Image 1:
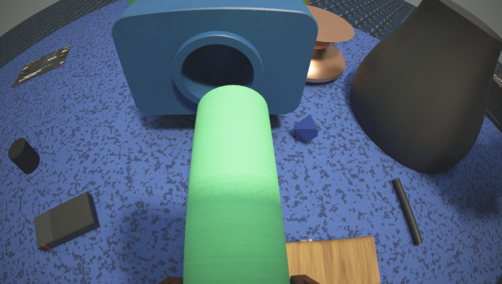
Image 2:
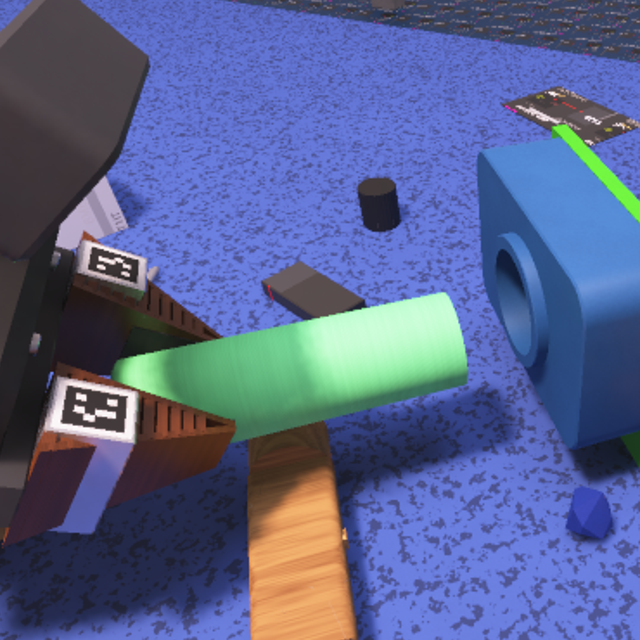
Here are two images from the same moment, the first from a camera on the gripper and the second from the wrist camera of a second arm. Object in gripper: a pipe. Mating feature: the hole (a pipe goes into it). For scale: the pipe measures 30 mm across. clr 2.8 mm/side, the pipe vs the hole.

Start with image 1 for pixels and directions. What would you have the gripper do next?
Move the pipe 7.9 mm left and 2.3 mm toward the camera. Then slide it straight in.

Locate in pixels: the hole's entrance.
(217, 76)

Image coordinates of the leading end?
(232, 113)

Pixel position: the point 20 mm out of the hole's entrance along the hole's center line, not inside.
(214, 104)

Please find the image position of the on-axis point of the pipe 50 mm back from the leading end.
(234, 230)

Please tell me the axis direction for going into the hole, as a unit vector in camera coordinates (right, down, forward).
[-0.04, -0.79, 0.61]

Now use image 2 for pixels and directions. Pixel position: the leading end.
(453, 339)

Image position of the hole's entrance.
(512, 302)

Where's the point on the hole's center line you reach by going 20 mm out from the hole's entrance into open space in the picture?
(453, 315)

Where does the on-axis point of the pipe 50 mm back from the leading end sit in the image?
(290, 376)

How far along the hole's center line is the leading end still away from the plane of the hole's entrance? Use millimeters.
22.4 mm

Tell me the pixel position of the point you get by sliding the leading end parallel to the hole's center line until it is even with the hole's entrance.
(520, 323)

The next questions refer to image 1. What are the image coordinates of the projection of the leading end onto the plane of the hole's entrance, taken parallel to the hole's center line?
(233, 80)

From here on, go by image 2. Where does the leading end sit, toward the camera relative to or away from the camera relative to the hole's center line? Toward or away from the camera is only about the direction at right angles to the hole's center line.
toward

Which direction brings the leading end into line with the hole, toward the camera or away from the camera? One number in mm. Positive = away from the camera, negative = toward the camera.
4.0
